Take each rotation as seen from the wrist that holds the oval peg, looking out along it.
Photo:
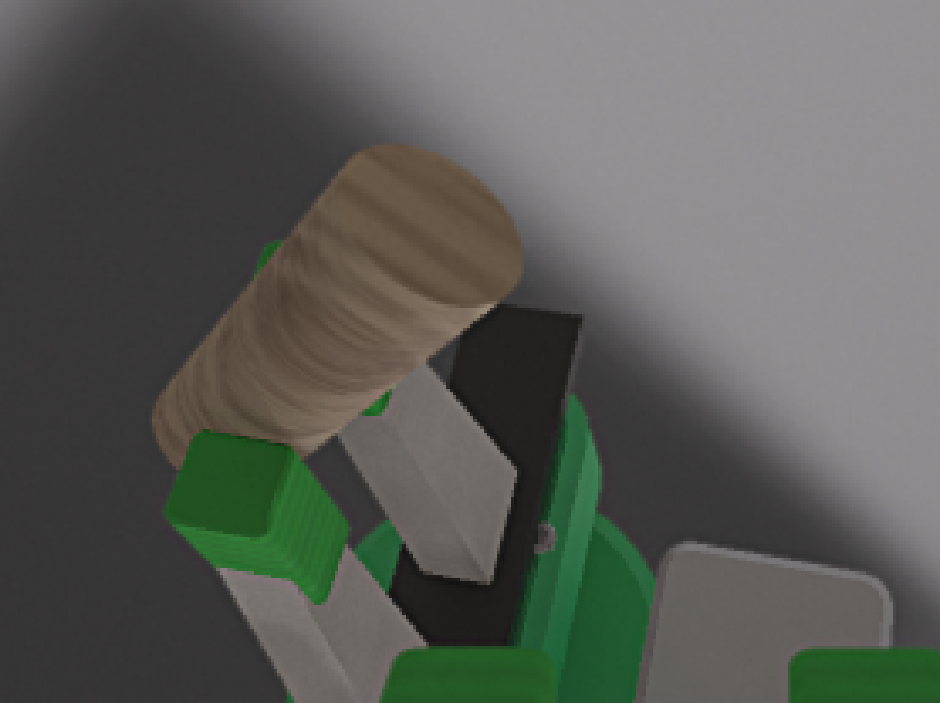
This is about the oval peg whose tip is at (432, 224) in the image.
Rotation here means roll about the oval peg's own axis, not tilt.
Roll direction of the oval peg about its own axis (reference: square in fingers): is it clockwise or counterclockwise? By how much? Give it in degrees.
14° counterclockwise
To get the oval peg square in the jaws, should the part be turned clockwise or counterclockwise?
Clockwise
